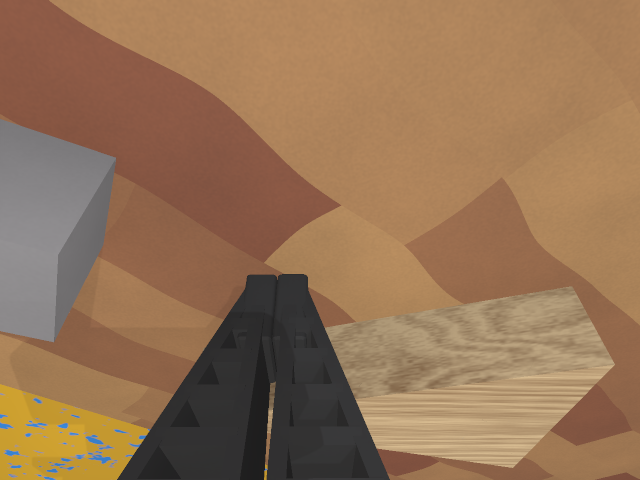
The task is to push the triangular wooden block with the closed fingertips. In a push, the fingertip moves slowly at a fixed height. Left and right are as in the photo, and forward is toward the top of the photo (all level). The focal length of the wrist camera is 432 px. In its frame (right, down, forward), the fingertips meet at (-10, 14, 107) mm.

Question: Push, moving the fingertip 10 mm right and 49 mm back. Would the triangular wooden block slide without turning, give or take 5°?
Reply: No.

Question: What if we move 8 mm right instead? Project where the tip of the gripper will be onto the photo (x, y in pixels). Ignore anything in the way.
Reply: (311, 298)

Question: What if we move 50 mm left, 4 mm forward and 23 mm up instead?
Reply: (22, 377)
